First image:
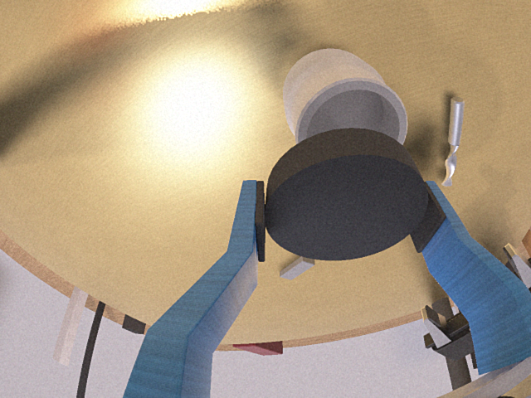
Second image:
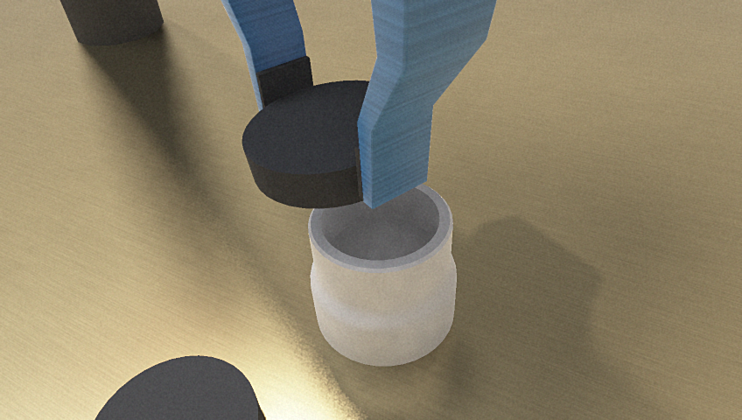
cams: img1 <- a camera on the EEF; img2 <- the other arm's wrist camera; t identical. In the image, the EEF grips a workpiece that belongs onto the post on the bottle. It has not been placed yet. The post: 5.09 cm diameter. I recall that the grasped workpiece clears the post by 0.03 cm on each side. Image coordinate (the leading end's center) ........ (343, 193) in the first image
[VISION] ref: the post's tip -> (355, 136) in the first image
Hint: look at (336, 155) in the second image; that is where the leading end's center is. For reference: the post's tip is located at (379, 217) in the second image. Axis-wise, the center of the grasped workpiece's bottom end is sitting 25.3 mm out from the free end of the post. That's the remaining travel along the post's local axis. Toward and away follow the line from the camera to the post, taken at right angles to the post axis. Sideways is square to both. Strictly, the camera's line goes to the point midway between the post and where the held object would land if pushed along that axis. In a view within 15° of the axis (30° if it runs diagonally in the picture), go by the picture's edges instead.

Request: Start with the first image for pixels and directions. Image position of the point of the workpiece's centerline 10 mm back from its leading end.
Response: (347, 216)
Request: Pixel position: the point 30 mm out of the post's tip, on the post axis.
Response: (379, 183)
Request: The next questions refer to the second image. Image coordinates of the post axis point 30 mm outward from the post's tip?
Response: (375, 145)
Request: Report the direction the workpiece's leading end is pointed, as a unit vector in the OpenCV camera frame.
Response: [0.14, 0.76, 0.63]
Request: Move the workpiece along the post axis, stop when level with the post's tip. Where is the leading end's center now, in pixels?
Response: (343, 213)
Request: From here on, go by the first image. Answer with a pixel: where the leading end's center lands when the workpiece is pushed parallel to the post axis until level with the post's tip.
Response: (330, 153)
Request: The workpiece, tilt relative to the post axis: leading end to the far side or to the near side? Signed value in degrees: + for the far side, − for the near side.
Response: -1.3
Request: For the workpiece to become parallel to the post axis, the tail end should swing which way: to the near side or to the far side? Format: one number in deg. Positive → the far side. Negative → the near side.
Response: -1.3
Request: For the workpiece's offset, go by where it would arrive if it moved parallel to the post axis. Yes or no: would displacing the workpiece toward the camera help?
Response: Yes
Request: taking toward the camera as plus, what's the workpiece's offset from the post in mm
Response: -2.8 mm
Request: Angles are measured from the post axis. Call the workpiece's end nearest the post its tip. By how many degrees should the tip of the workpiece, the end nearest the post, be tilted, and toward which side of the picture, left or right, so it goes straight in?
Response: 5.0° to the left
